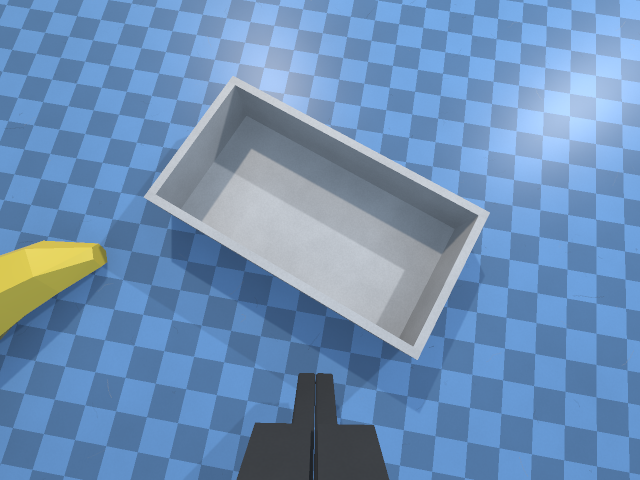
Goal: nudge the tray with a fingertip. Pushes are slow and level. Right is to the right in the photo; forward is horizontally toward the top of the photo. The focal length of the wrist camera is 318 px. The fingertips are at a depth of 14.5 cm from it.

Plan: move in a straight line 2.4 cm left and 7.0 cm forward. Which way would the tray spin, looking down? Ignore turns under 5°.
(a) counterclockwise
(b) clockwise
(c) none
b

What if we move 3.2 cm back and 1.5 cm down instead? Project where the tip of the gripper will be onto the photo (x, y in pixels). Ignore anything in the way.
(315, 444)

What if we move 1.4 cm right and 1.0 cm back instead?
(346, 404)
